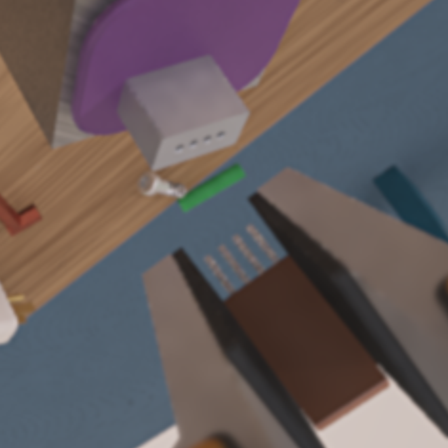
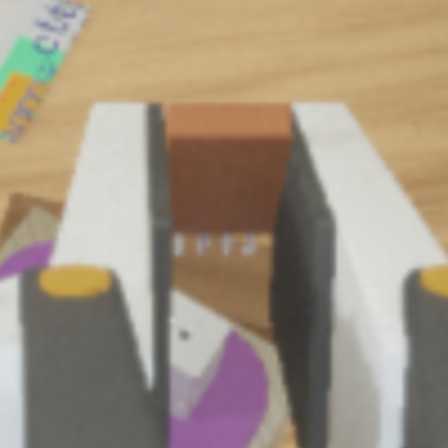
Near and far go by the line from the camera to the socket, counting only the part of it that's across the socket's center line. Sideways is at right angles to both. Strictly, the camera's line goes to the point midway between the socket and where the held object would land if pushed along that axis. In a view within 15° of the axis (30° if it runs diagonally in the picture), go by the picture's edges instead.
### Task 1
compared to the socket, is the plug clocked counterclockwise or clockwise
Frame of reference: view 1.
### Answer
counterclockwise
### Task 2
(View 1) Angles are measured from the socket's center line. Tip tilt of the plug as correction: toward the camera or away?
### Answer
As correction, the tip should be tilted 6° toward the camera.
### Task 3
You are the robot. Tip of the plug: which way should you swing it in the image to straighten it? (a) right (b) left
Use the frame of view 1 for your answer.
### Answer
a
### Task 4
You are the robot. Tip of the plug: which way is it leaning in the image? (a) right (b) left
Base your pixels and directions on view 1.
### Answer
b
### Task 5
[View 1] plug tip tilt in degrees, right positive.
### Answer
-5
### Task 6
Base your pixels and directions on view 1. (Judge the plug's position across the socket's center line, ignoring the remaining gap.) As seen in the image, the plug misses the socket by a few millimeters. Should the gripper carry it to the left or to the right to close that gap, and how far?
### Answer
To the right, 4.5 mm
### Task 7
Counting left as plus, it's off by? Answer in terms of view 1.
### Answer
4.5 mm
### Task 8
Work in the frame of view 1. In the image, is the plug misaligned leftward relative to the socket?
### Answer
Yes
